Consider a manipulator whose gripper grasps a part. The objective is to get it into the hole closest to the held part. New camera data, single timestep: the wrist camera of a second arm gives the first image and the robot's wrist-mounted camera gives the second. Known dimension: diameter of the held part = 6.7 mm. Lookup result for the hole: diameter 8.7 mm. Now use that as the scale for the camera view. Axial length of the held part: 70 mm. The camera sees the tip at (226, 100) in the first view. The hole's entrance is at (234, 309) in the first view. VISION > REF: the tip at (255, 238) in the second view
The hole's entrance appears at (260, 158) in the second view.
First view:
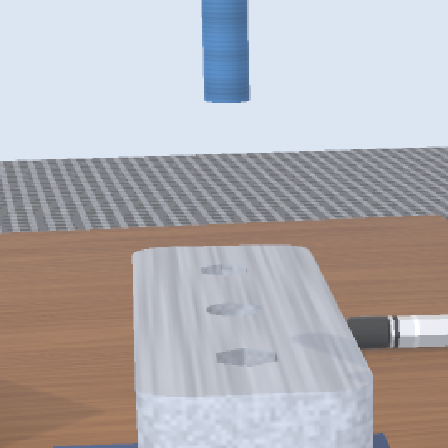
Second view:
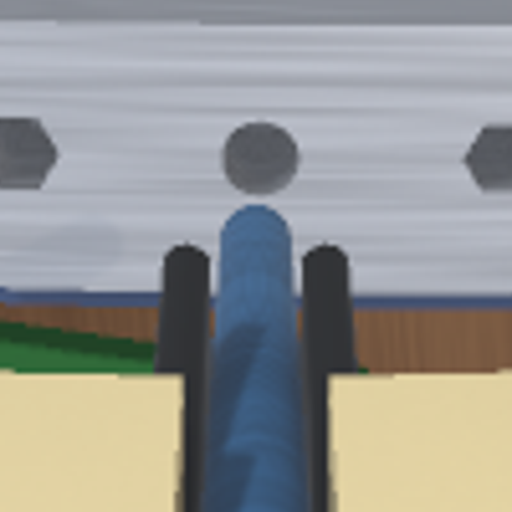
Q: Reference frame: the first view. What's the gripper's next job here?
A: It's lined up and straight, so guide it straight in.
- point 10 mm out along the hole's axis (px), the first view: (232, 245)
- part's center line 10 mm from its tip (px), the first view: (225, 30)
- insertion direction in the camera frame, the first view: [-0.01, 0.95, 0.32]
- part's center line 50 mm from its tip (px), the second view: (255, 455)
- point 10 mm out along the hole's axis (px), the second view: (260, 182)
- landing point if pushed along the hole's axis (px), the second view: (255, 155)
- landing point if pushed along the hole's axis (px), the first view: (231, 310)
